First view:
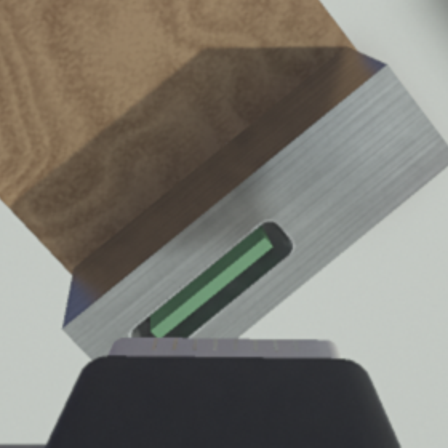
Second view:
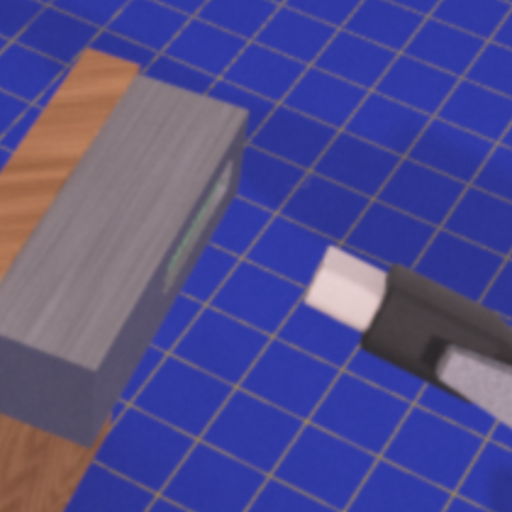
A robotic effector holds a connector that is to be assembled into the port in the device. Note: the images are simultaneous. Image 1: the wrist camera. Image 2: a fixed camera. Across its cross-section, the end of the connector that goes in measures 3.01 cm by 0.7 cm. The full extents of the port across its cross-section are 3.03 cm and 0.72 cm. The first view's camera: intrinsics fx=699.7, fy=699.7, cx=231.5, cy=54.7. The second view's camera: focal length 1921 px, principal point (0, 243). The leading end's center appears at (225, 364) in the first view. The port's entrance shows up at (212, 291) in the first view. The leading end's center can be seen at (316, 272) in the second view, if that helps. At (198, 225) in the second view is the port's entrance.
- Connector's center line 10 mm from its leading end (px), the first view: (224, 401)
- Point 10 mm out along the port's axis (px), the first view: (219, 323)
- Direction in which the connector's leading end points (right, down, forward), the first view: [0.00, 0.00, 1.00]
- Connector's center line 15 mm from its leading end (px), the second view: (395, 312)
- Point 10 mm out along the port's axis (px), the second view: (251, 244)
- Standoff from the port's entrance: 22.2 mm
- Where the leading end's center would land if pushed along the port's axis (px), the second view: (198, 230)
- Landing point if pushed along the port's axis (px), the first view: (207, 285)
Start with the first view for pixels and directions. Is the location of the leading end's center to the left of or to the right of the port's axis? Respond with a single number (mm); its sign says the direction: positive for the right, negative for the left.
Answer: -0.6
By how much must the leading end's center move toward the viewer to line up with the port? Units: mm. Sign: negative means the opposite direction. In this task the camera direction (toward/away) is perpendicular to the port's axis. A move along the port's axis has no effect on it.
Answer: -1.2
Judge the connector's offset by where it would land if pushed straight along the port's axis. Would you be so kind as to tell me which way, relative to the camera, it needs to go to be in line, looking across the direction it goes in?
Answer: Away from the camera
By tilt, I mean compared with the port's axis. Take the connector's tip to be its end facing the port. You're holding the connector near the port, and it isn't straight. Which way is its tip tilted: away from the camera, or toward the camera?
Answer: away
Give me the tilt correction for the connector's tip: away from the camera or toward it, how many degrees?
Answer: Toward the camera, 10°
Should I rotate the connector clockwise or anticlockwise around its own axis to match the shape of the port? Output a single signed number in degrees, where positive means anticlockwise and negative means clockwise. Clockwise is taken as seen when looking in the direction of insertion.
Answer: 40
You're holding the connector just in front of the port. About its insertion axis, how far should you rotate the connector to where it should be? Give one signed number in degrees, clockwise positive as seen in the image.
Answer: -40°
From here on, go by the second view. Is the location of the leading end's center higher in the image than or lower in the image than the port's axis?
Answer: Lower
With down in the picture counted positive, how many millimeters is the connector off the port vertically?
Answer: 0.9 mm
